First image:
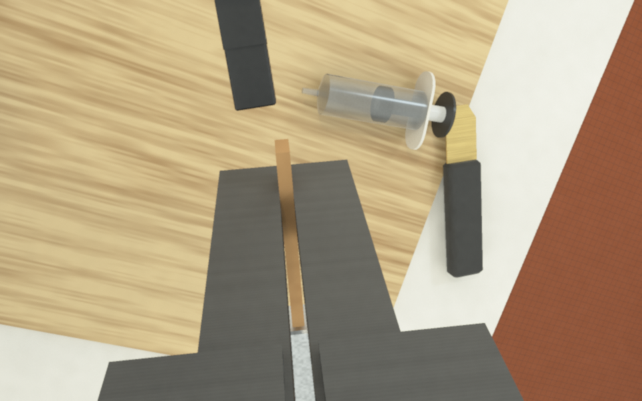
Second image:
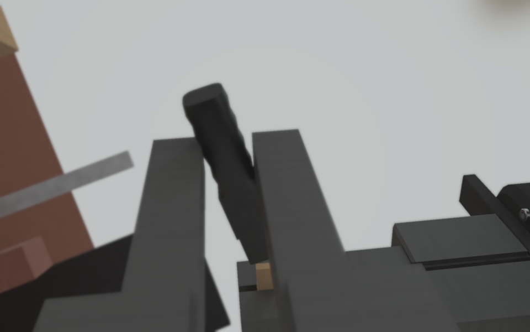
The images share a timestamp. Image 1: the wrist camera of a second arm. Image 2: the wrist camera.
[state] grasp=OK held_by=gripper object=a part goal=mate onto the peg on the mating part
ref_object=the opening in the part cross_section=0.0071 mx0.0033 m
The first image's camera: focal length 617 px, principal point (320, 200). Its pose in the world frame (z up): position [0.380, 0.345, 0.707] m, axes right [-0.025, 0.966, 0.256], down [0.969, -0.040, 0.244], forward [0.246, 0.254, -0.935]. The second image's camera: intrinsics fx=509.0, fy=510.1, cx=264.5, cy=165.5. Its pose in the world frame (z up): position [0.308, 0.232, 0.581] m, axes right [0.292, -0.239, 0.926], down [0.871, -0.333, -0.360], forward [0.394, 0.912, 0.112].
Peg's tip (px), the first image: (282, 145)
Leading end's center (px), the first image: (256, 105)
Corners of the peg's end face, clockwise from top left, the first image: (274, 139), (288, 138), (289, 152), (275, 153)
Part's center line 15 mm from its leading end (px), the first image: (242, 25)
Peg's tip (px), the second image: (266, 265)
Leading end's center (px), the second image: (267, 251)
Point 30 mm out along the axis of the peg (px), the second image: (262, 184)
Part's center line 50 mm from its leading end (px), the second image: (209, 111)
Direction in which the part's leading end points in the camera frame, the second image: [0.29, 0.79, 0.54]
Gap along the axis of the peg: 9 mm
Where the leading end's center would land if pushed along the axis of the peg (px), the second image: (268, 274)
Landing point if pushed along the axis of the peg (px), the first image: (261, 147)
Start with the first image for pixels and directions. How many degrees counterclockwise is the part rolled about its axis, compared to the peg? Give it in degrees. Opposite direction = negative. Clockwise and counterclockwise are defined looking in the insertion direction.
0
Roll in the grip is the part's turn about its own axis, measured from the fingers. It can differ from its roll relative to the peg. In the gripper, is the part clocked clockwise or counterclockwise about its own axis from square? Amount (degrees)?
Counterclockwise, 1°
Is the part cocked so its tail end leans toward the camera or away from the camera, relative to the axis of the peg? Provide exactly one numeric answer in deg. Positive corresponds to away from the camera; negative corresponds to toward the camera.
15
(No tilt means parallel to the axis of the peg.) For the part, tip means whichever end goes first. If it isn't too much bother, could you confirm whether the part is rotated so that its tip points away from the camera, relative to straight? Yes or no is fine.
No
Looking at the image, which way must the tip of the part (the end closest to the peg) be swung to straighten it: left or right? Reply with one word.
left
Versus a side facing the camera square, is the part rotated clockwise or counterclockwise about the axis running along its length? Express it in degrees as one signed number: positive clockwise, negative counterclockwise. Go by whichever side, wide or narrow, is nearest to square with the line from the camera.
3
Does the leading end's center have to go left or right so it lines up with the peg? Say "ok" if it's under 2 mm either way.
Right
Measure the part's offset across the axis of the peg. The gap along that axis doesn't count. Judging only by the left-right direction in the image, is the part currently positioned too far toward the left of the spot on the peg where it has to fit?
Yes
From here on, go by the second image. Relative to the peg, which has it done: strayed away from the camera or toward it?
toward
